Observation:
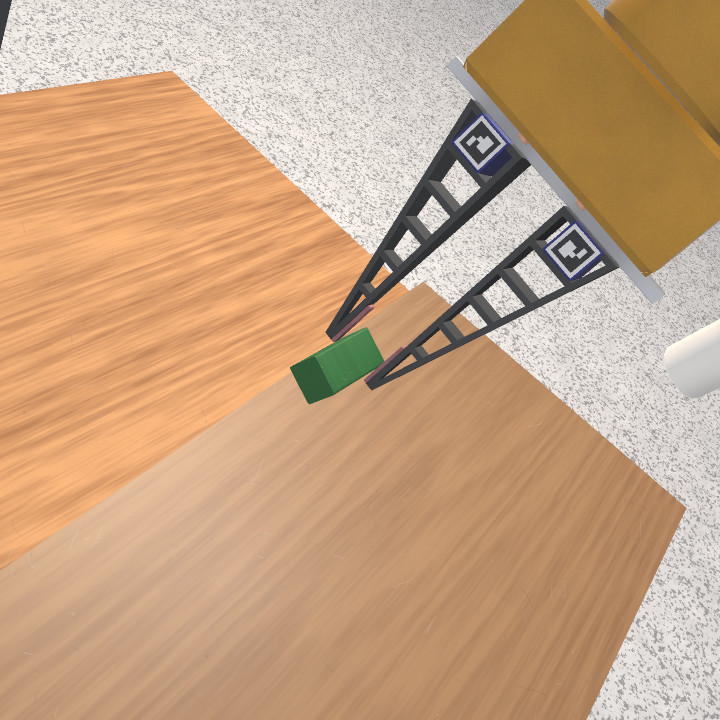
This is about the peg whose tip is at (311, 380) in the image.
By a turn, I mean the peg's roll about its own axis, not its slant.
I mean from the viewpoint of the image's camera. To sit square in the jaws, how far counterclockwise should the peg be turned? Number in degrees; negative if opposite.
17
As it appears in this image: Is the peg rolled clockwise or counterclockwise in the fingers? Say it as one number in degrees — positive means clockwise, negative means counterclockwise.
17
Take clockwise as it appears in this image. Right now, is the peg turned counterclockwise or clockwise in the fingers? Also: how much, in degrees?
Clockwise, 17°
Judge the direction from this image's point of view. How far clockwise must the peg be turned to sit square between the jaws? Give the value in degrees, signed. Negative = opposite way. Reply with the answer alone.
-17
